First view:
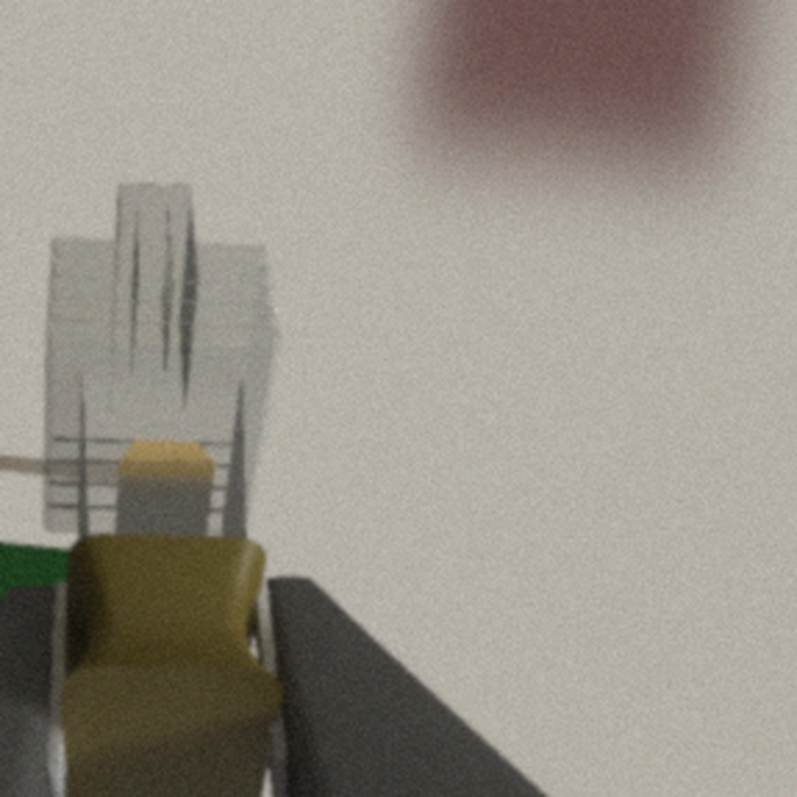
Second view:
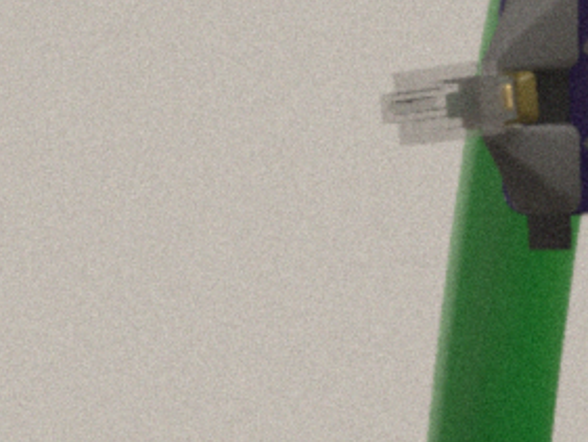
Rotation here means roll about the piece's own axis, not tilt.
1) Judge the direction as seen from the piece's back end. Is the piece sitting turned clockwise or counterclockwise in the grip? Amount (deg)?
clockwise, 5.0°
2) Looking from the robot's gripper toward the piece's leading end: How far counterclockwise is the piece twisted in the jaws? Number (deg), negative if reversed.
-5.0
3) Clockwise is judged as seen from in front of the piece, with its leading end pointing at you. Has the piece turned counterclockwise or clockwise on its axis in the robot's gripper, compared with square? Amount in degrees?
counterclockwise, 5.0°
